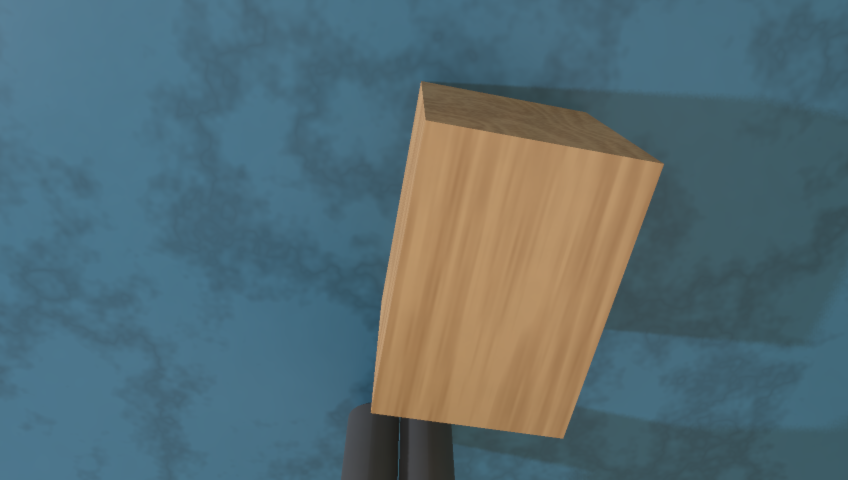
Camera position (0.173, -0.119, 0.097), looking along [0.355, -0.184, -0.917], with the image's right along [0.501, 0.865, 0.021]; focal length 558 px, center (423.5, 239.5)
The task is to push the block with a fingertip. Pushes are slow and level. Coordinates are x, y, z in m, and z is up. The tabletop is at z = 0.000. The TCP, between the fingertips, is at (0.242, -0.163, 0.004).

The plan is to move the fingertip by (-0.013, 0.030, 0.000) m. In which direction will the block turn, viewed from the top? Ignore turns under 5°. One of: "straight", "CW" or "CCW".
CCW

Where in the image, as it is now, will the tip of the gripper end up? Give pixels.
(496, 311)
